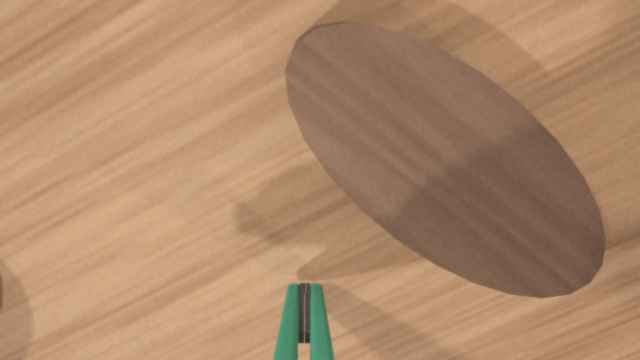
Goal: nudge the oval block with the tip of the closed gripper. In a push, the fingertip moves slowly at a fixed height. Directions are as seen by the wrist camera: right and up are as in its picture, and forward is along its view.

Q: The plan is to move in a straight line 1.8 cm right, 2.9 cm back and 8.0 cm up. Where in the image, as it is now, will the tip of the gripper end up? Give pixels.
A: (355, 75)

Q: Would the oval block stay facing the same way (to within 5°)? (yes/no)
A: no
